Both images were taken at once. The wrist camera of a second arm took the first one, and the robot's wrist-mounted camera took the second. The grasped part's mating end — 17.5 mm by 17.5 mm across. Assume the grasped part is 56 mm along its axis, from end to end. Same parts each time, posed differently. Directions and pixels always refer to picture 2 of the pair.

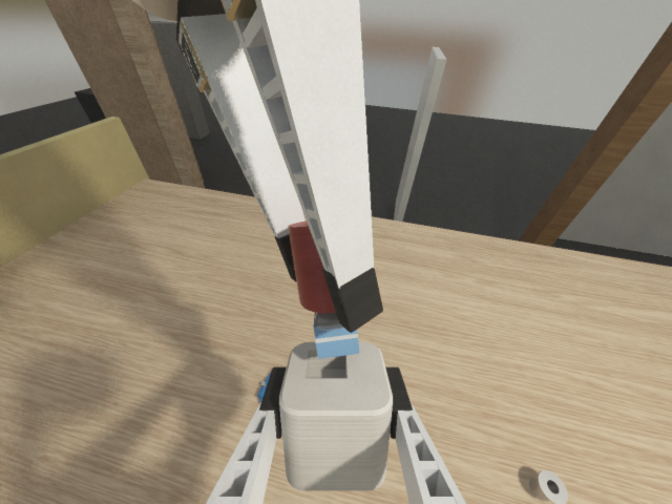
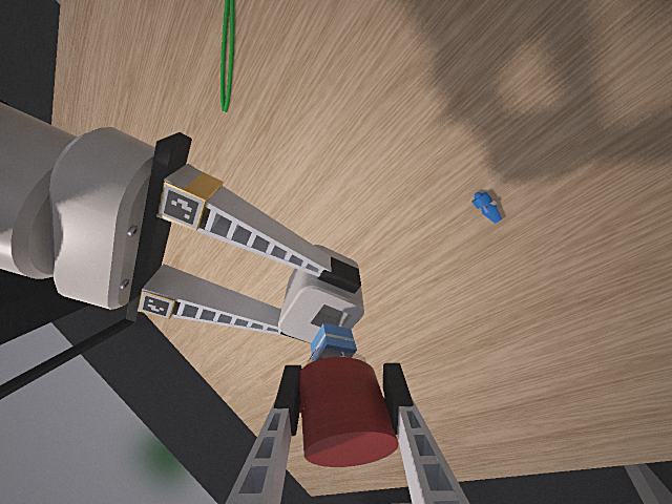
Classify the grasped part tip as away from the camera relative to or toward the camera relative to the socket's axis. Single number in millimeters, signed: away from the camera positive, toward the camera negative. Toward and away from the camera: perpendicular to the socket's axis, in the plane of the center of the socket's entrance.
5.8
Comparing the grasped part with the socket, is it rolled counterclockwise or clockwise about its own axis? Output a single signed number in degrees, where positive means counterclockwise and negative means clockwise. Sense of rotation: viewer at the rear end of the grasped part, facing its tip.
3
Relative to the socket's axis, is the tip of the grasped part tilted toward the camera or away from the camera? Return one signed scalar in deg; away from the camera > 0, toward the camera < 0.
2
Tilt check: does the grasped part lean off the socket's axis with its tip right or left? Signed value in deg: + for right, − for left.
-10
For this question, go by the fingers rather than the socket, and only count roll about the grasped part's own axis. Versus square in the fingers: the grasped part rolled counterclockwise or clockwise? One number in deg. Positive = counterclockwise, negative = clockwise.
-28
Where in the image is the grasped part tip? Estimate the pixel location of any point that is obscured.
[330, 336]
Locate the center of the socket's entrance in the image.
[330, 319]
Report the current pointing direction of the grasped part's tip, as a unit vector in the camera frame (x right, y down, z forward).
[-0.18, -0.51, 0.84]

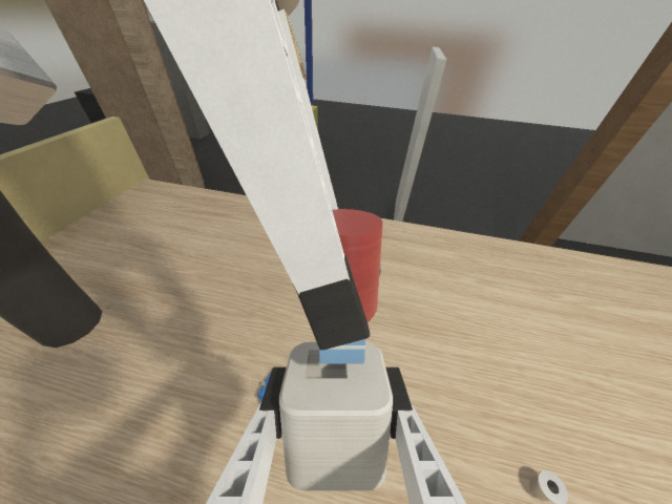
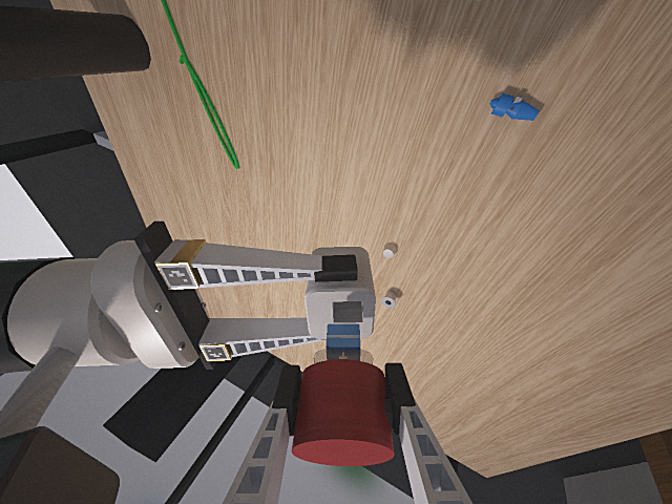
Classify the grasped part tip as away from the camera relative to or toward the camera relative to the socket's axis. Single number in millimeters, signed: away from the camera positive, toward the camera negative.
6.6
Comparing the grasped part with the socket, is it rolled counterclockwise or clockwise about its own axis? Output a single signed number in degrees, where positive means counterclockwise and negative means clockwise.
0
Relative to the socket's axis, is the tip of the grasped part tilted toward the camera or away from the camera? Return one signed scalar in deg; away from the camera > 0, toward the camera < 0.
0
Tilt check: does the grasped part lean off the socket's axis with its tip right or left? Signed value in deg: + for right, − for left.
1
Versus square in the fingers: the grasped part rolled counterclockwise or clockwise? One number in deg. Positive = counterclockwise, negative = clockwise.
0
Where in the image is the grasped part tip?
[343, 333]
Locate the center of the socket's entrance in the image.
[348, 312]
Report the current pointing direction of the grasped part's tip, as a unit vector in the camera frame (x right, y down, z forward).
[0.03, -0.57, 0.82]

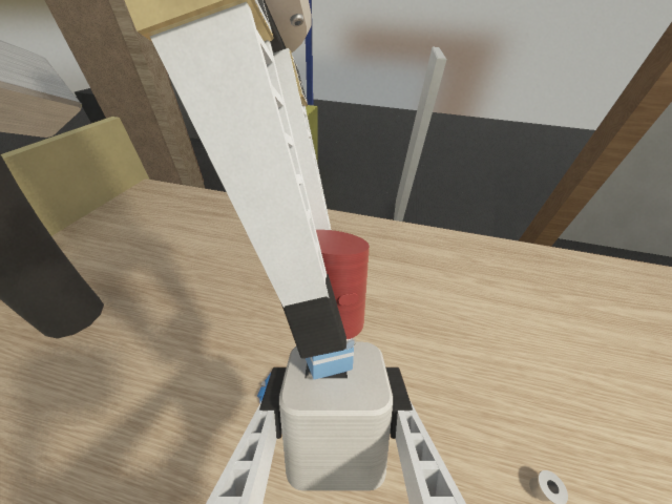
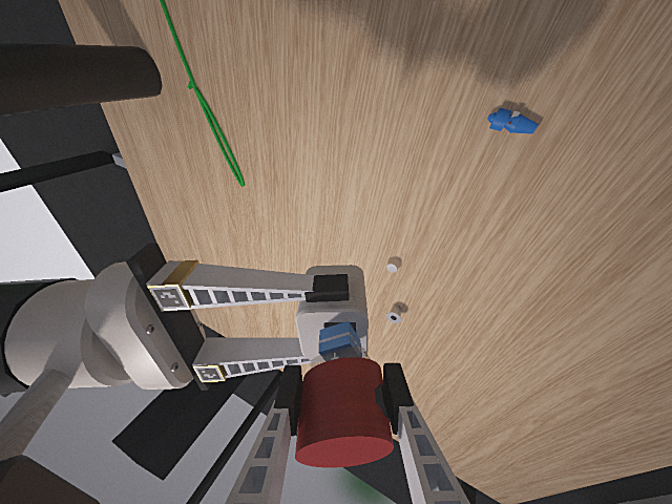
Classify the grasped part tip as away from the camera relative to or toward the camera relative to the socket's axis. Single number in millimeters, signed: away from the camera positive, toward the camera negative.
0.0
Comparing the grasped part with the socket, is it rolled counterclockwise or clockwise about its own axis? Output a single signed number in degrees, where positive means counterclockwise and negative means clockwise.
21
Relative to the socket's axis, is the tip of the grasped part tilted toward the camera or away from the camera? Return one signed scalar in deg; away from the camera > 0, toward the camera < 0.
-2
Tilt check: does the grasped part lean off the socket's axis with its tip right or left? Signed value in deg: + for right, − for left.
-2
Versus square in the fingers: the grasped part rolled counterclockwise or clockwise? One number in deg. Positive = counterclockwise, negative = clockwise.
23
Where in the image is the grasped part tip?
[340, 334]
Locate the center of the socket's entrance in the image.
[340, 333]
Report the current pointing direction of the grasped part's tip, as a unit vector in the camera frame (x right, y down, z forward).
[0.00, -0.55, 0.83]
